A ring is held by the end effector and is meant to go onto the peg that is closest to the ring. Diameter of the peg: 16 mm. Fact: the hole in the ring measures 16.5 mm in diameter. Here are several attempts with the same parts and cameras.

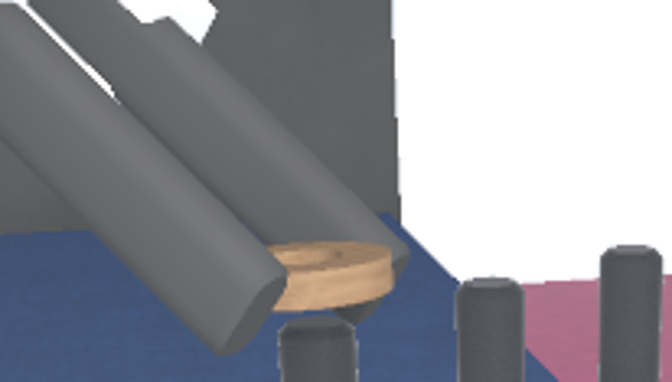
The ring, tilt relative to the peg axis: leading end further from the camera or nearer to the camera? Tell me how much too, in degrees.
1° nearer
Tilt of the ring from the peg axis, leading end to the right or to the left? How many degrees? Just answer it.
2° right
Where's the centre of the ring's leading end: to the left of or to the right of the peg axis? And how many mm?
1.9 mm left
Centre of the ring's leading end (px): x=304, y=293

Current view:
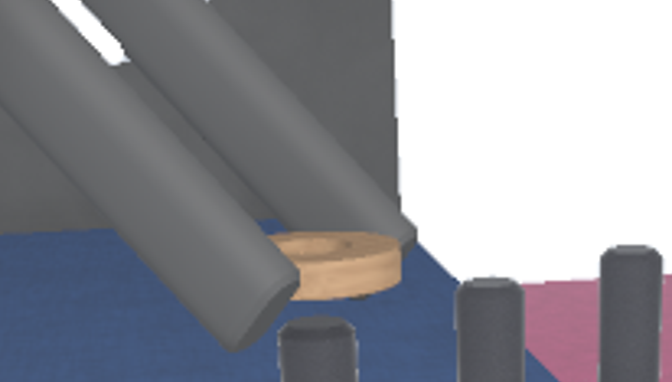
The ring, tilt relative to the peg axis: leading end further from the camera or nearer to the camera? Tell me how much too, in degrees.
0°
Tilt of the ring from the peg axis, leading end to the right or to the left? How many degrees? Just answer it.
0°
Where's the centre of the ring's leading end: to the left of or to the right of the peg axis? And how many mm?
0.0 mm
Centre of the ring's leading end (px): x=313, y=282

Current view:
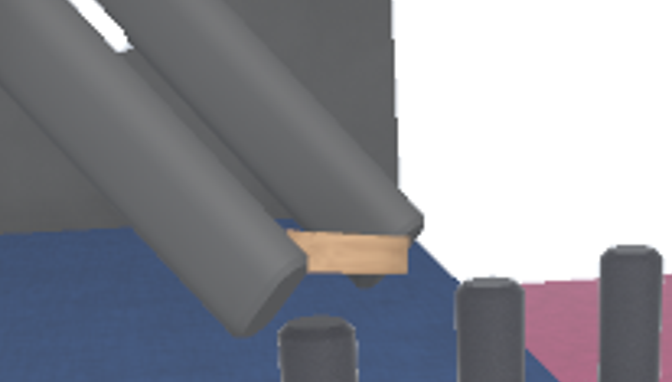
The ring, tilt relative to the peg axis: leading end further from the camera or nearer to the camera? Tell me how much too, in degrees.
9° nearer
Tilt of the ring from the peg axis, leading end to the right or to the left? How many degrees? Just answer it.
5° left
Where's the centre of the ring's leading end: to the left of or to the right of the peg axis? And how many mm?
1.2 mm right
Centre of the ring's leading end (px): x=318, y=269

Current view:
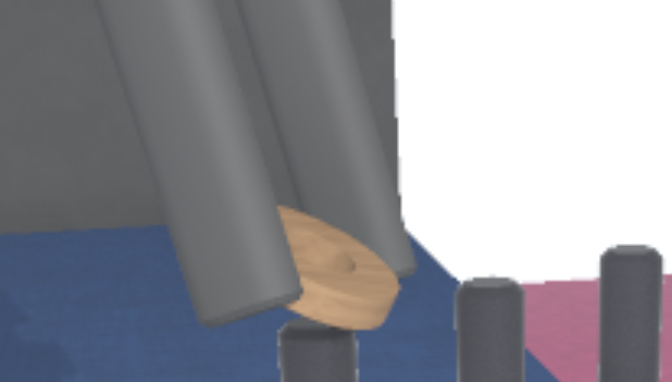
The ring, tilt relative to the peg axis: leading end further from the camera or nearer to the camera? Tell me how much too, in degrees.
11° further
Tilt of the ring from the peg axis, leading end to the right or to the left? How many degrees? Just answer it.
27° left
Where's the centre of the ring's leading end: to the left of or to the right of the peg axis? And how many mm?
1.9 mm left
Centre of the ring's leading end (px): x=303, y=281

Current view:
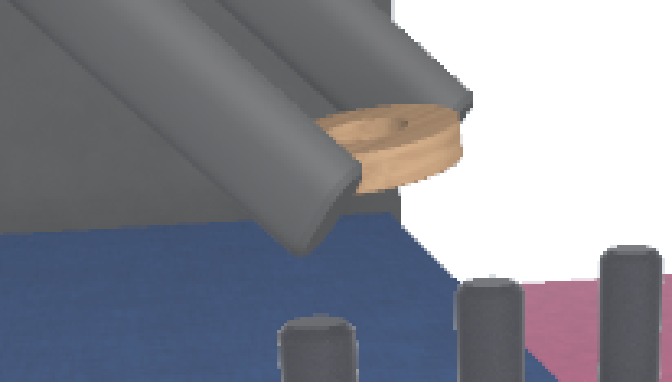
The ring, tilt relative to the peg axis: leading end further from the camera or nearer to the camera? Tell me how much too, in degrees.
7° further
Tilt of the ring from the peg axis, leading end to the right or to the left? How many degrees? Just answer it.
7° right
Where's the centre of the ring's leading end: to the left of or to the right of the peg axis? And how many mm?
12.9 mm right
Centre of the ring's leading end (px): x=371, y=167

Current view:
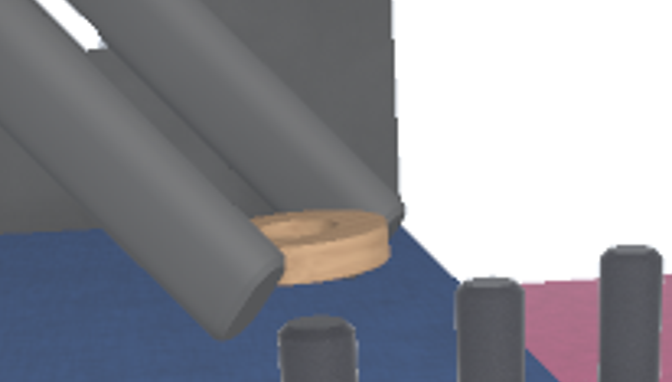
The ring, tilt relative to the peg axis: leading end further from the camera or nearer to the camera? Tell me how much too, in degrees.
1° further
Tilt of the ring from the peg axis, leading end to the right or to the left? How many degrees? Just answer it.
3° right
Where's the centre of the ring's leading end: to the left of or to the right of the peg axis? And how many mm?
2.2 mm left
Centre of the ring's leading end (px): x=300, y=264

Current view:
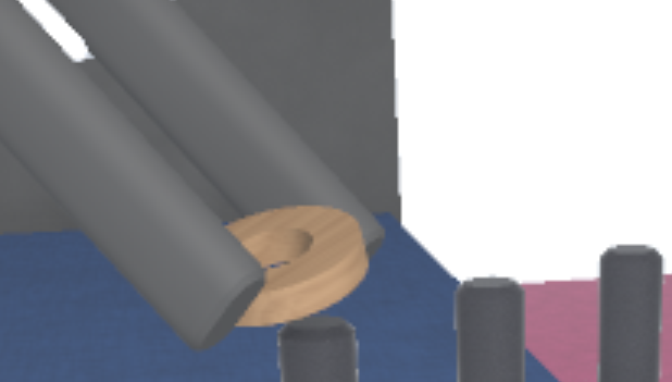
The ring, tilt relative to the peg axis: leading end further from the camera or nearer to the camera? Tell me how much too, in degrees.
15° further
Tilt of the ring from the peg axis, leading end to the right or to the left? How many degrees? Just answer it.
10° right
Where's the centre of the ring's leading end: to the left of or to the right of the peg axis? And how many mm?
6.3 mm left
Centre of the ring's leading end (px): x=281, y=280

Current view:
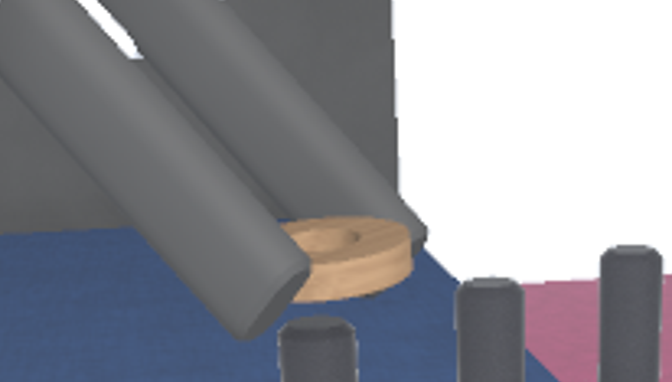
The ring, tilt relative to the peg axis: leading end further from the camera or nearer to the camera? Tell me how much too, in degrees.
5° further
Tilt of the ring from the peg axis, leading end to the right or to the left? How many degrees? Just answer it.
3° right
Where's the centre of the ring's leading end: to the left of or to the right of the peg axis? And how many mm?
2.3 mm right
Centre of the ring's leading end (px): x=323, y=275
